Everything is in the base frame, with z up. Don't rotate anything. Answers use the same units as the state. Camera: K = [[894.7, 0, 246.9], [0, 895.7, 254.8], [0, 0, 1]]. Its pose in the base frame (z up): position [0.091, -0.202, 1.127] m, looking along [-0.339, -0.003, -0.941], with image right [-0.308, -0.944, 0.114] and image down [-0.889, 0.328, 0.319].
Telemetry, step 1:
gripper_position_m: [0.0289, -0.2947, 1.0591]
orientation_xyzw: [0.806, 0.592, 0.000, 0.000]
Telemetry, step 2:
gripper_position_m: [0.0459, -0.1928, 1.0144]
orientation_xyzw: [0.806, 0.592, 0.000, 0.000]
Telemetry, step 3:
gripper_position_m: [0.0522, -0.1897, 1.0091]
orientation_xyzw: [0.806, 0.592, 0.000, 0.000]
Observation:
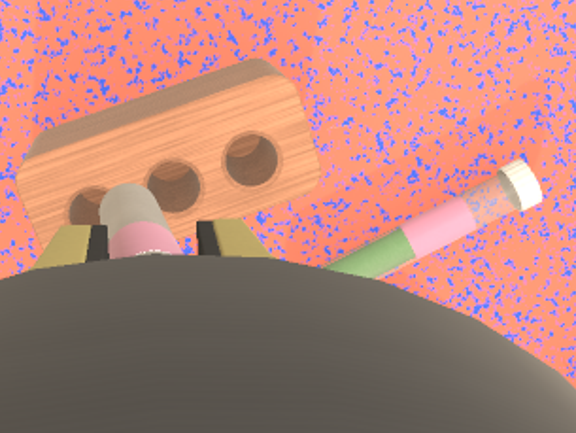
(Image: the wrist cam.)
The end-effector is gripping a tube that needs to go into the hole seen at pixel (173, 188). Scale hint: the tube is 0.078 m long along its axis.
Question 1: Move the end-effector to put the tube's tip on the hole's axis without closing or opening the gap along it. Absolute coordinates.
[0.0420, -0.1971, 1.0091]

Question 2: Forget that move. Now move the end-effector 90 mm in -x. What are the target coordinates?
[-0.0378, -0.1897, 1.0091]

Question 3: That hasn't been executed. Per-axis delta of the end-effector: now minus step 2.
[0.0063, 0.0031, -0.0053]

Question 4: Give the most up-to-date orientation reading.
[0.806, 0.592, 0.000, 0.000]
